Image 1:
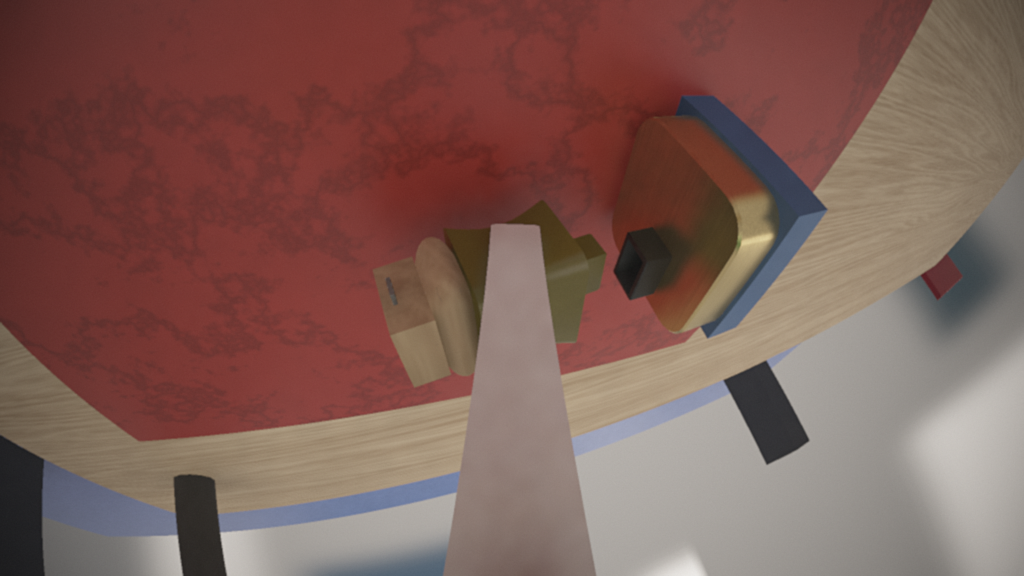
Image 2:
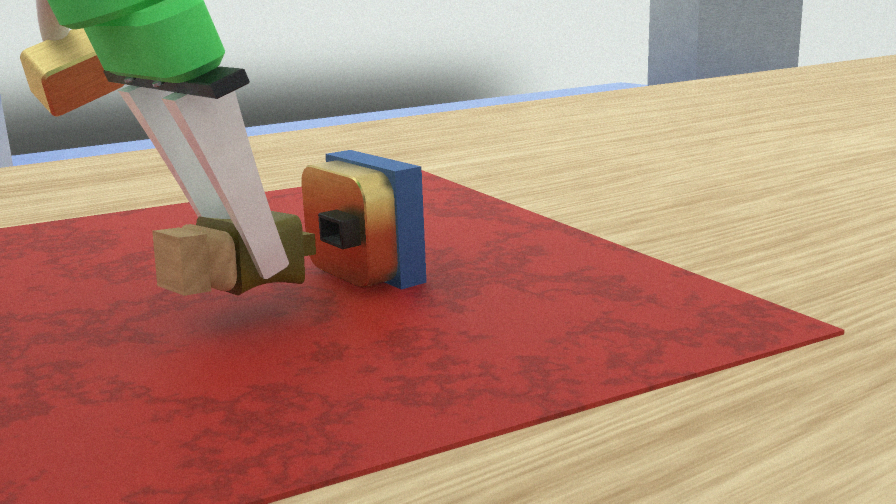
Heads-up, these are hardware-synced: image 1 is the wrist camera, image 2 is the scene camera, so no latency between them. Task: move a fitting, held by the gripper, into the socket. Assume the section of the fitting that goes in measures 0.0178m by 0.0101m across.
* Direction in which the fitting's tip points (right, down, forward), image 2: [0.77, -0.14, 0.62]
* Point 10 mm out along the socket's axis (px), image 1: [603, 274]

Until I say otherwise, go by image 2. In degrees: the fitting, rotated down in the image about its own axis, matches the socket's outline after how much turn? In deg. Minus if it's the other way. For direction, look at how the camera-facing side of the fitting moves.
5

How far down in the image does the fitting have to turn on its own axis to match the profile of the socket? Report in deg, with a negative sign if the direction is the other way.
5
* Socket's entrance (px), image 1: [628, 267]
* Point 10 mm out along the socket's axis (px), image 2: [312, 235]
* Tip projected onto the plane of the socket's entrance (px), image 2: [327, 237]

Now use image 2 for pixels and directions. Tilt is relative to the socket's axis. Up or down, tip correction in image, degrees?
Up 4°

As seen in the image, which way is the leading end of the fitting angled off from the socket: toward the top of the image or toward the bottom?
bottom
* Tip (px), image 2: [306, 241]
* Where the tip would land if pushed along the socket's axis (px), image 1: [625, 254]
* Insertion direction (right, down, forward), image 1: [0.95, -0.23, 0.22]
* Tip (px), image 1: [595, 261]
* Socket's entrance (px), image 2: [330, 231]

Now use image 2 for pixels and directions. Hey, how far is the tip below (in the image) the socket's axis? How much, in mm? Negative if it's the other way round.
3
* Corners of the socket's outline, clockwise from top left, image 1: [628, 238], [643, 262], [628, 294], [615, 272]

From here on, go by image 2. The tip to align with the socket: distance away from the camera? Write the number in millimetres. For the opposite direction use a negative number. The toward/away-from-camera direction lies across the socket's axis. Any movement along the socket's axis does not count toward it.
-4

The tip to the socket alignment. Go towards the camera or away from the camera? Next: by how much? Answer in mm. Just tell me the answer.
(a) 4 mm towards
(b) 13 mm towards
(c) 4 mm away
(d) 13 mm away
a
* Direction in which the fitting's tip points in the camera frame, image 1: [0.92, -0.31, 0.23]
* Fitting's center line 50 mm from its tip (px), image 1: [452, 310]
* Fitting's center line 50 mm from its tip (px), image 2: [209, 256]

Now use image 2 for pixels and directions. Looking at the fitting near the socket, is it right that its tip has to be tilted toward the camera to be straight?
Yes

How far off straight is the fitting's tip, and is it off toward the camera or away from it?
3°, away from the camera
